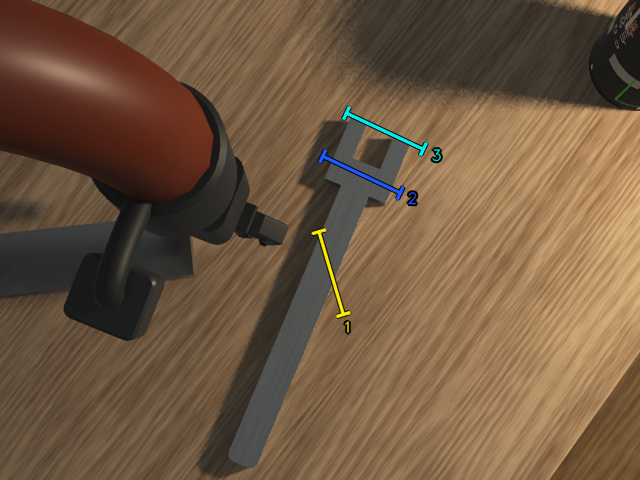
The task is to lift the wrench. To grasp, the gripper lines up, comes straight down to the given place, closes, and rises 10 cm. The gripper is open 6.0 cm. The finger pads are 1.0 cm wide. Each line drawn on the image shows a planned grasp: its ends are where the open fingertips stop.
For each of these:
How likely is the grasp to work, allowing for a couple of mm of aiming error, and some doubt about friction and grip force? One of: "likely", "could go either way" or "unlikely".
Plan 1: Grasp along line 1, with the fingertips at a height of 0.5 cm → unlikely
